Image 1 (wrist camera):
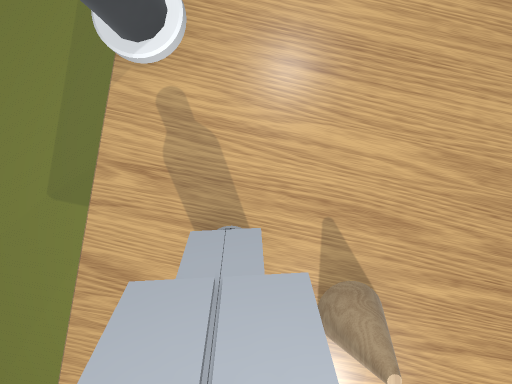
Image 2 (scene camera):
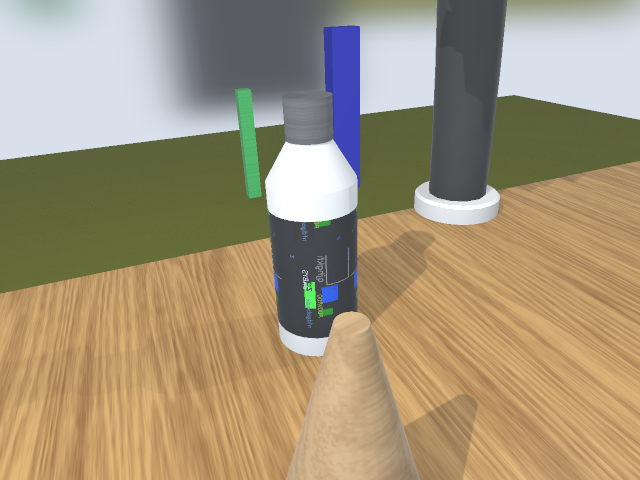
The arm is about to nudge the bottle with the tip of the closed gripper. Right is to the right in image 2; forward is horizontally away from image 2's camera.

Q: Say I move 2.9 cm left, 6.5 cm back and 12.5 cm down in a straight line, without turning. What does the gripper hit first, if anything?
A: Nothing
